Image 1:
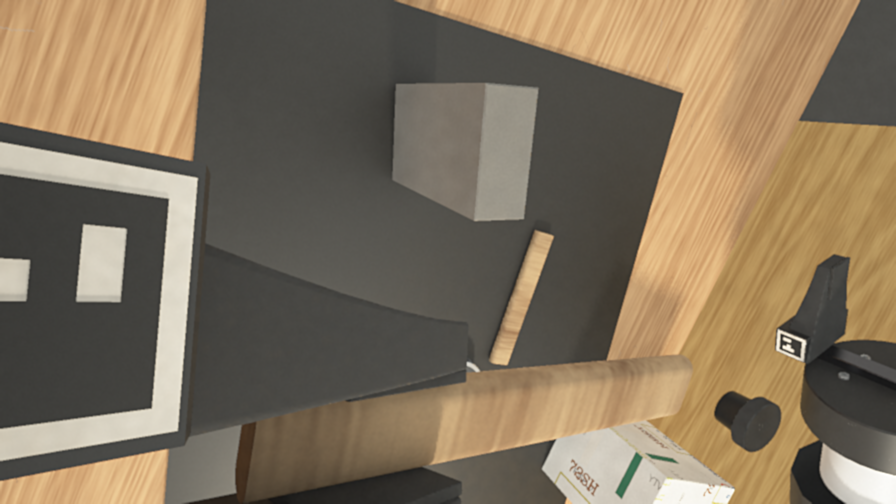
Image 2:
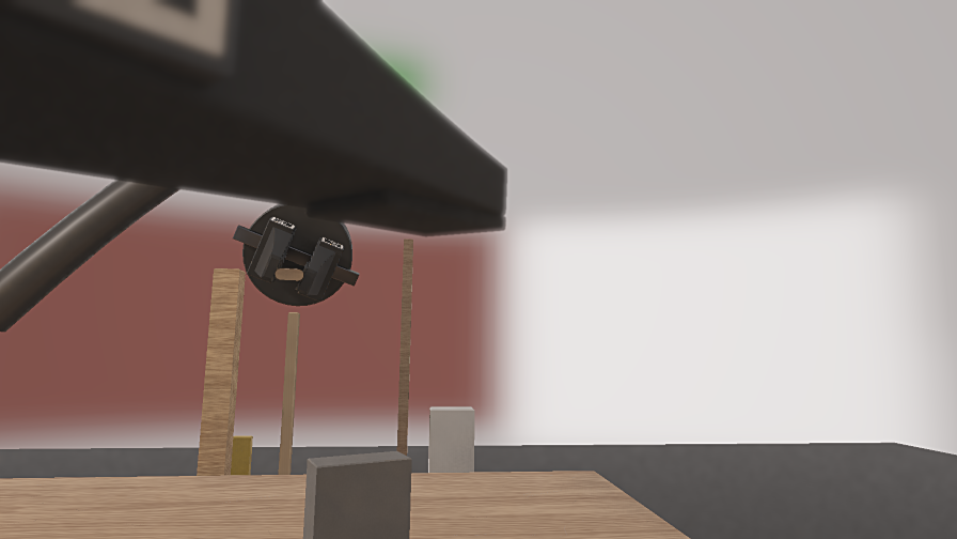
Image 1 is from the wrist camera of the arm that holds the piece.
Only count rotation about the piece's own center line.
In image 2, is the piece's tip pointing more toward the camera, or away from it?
Toward
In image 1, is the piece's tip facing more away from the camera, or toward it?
Away
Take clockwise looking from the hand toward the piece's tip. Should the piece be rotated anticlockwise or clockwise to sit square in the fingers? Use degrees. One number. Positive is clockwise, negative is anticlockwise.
-19
